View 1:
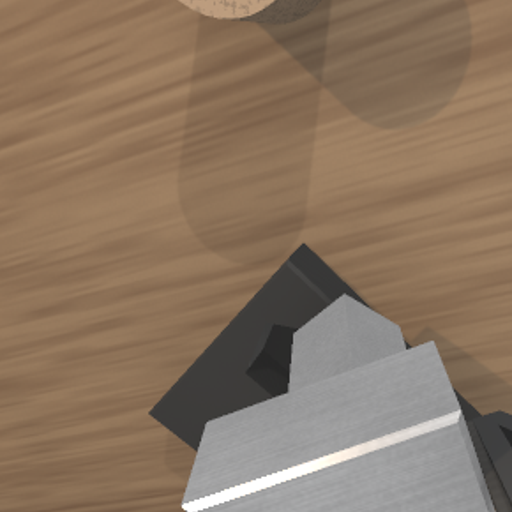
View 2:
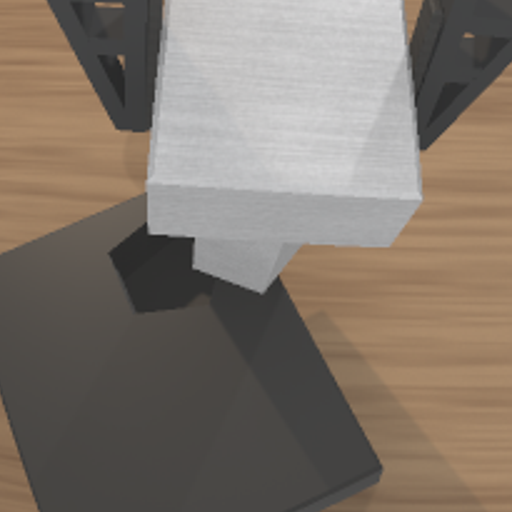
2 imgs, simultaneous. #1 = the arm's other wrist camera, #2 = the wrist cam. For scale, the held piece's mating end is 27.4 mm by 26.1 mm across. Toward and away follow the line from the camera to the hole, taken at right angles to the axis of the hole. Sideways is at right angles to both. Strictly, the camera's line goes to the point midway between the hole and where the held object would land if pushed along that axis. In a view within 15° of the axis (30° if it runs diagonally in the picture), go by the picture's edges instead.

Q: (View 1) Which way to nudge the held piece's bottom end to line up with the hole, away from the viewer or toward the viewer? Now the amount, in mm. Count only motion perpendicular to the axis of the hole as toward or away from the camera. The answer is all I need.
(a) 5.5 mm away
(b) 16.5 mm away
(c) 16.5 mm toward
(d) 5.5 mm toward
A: b
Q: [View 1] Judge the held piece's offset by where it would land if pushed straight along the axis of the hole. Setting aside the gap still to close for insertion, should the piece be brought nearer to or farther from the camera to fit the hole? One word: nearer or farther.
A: farther
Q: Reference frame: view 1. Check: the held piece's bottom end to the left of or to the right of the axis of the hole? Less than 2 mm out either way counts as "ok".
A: right
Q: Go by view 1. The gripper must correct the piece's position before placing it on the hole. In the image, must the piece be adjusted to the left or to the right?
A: To the left
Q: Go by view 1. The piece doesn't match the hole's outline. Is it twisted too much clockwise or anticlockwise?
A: clockwise
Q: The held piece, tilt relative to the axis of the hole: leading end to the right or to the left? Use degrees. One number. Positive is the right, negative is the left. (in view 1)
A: -12
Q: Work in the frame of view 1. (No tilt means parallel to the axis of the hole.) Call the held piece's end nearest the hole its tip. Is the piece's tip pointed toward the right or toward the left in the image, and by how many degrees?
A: Toward the left, 12°
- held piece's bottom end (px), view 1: [347, 345]
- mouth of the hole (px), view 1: [295, 368]
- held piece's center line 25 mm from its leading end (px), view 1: [353, 396]
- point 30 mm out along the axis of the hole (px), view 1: [261, 426]
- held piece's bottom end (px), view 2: [244, 236]
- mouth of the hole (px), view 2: [167, 262]
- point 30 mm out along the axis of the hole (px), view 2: [141, 198]
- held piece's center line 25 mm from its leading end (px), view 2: [256, 192]
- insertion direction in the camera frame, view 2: [0.10, 0.60, 0.80]
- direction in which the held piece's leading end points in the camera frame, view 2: [-0.09, 0.50, 0.86]
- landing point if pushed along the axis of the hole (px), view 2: [246, 245]
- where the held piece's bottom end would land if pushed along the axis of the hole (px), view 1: [350, 337]
